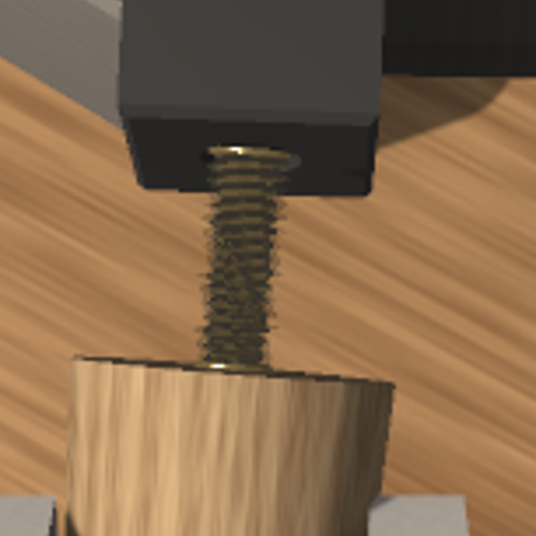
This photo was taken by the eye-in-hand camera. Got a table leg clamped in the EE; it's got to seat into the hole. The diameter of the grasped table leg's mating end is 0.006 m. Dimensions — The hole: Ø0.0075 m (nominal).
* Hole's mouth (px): (250, 159)
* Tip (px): (250, 150)
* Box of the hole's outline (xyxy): [200, 144, 301, 173]
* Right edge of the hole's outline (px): (301, 161)
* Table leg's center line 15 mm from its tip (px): (233, 365)
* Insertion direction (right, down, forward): [0.04, -0.99, 0.15]
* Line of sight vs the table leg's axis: 86°
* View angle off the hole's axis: 74°
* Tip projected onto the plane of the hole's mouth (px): (251, 116)
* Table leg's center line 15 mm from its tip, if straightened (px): (241, 362)
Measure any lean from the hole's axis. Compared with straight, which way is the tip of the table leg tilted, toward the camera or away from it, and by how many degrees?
Toward the camera, 13°
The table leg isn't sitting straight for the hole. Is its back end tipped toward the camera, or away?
Away
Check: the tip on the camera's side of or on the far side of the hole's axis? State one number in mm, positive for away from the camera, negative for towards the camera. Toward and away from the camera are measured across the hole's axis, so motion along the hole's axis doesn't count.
-10
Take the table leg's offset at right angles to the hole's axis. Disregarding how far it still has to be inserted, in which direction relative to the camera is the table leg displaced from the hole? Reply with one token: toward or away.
toward
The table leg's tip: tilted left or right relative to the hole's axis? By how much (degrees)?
2° right
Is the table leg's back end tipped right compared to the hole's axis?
No
